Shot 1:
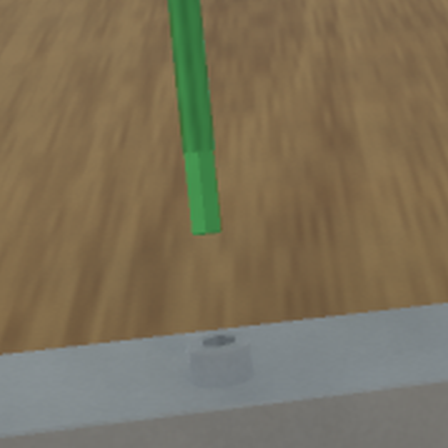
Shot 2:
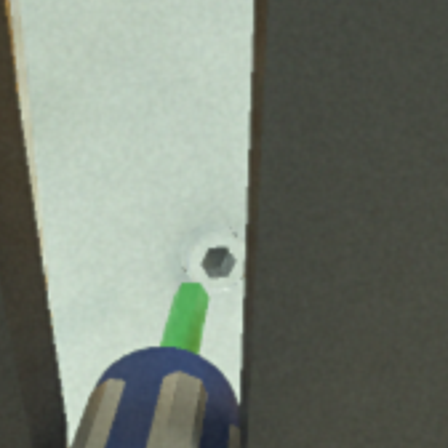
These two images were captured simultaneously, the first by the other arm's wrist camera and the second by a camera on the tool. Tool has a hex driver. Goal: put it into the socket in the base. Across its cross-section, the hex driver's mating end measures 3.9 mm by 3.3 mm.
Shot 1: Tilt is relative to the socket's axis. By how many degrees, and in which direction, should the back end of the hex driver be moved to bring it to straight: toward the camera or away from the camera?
14°, toward the camera

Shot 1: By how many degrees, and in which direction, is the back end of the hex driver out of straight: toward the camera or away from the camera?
14°, away from the camera

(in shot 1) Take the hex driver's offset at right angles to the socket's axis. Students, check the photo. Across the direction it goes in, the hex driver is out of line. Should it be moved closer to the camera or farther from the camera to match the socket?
Closer

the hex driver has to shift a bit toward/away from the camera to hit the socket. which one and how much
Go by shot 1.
toward, 5.3 mm

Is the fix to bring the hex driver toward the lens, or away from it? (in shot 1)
Toward the lens, 5.3 mm.
